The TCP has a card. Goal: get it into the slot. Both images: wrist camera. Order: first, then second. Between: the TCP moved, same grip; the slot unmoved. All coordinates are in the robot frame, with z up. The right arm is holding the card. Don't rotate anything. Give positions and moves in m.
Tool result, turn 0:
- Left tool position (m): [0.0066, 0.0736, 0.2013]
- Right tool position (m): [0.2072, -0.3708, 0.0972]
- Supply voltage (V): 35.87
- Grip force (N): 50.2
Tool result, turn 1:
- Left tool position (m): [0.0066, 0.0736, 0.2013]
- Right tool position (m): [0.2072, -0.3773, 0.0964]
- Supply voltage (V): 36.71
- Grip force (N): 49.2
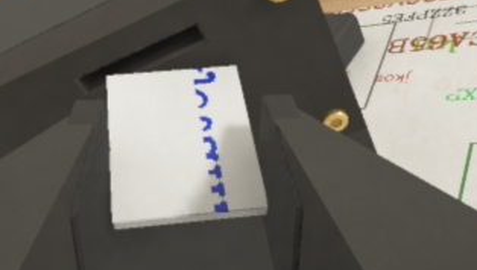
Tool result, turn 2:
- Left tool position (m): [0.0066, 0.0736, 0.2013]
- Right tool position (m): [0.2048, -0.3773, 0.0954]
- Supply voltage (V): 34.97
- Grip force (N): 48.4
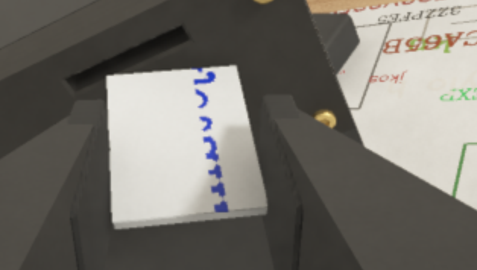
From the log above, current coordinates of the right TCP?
[0.2048, -0.3773, 0.0954]
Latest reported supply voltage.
34.97 V
